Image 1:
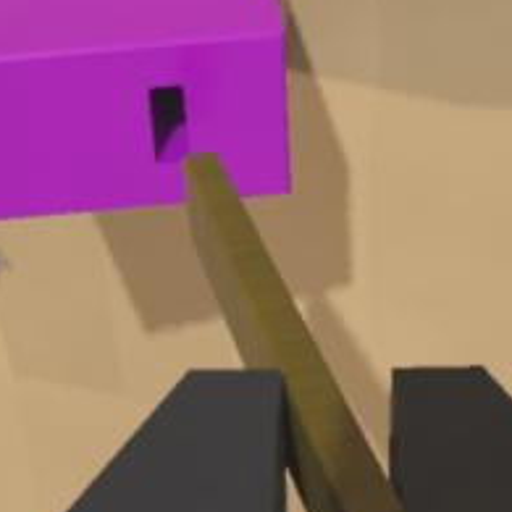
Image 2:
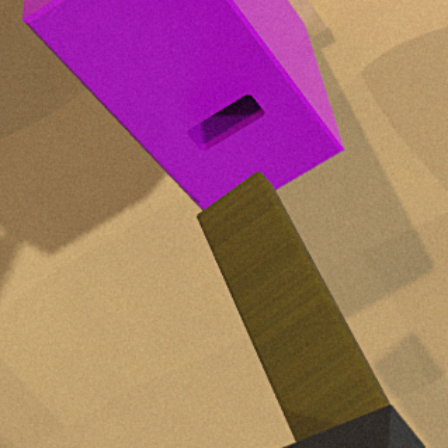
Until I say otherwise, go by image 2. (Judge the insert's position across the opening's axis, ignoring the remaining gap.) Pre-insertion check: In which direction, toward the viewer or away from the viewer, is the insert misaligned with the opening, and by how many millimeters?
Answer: Away from the viewer, 3.9 mm
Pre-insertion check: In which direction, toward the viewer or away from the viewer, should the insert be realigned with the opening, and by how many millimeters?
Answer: Toward the viewer, 3.9 mm
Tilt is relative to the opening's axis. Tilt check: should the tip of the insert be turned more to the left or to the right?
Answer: right
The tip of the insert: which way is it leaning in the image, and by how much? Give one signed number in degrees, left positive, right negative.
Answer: 11°
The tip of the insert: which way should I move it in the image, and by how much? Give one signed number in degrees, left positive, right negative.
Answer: -11°
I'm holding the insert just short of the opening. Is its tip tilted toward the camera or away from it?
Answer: Toward the camera.
